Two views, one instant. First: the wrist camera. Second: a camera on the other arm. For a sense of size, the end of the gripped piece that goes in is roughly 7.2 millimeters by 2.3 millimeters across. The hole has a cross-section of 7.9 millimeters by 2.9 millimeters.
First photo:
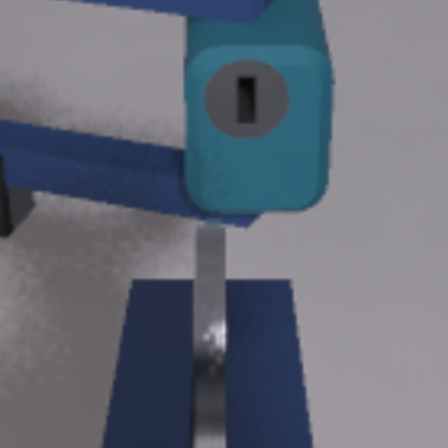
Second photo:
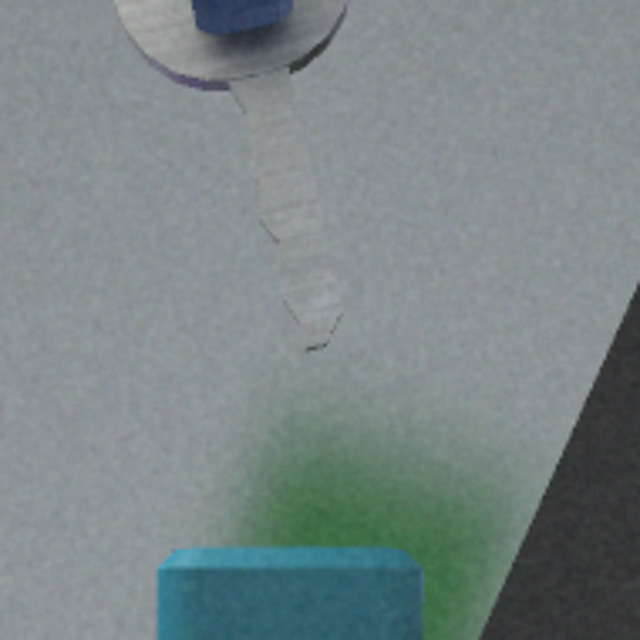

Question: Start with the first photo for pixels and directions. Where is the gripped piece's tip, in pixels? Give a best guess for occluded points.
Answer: [213, 226]

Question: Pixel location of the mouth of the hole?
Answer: [246, 99]

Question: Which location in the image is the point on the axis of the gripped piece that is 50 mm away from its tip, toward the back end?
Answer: [210, 373]

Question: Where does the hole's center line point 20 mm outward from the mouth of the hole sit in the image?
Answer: [251, 162]

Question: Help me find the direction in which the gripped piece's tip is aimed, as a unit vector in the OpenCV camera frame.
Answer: [0.00, -0.39, 0.92]

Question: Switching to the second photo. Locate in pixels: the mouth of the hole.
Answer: [229, 550]

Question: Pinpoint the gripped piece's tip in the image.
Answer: [315, 347]

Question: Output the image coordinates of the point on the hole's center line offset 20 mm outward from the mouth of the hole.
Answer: [229, 370]

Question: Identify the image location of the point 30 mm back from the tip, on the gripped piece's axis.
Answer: [252, 66]

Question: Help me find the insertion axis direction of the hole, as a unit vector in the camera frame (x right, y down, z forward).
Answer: [0.00, 1.00, 0.06]

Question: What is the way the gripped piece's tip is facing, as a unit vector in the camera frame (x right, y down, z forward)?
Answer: [0.22, 0.97, 0.08]

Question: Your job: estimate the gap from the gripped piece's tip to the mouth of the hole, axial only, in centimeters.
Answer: 2.1 cm

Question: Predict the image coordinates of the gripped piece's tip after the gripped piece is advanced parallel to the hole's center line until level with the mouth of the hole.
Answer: [315, 548]

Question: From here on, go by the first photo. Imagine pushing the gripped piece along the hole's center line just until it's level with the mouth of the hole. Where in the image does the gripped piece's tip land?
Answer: [211, 155]

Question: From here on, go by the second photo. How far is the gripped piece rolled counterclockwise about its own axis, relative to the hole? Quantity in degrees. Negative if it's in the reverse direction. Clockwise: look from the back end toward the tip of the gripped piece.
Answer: 0

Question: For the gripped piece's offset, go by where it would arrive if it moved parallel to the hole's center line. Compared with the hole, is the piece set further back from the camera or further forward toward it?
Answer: Further forward

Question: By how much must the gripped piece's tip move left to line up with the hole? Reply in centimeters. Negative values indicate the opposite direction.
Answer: 0.9

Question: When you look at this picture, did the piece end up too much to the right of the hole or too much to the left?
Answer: right

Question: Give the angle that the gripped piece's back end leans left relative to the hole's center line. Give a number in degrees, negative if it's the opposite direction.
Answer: 13

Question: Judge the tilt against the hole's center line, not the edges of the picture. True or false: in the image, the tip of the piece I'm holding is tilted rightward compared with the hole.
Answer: True

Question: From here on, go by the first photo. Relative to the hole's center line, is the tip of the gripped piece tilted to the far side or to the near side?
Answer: far side
